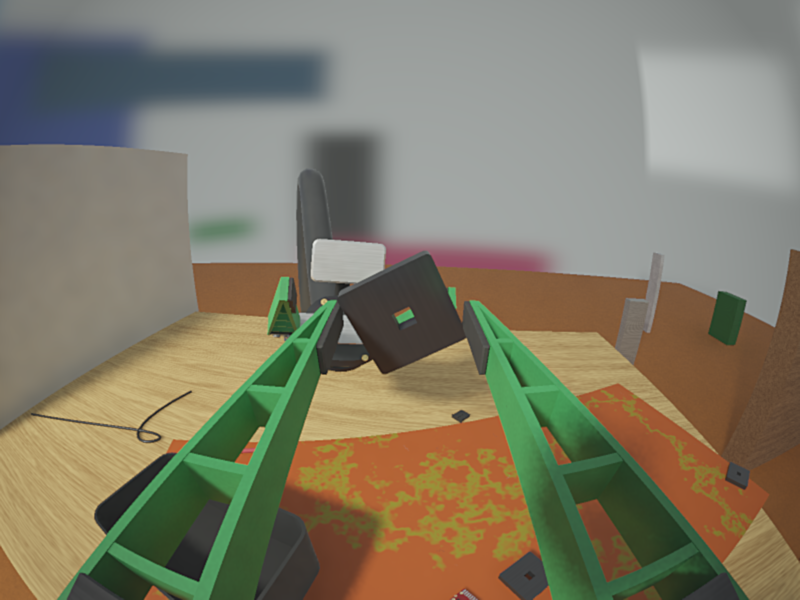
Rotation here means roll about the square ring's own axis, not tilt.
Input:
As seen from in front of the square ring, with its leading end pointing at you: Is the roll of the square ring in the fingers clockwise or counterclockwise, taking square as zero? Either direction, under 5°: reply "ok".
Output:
Clockwise
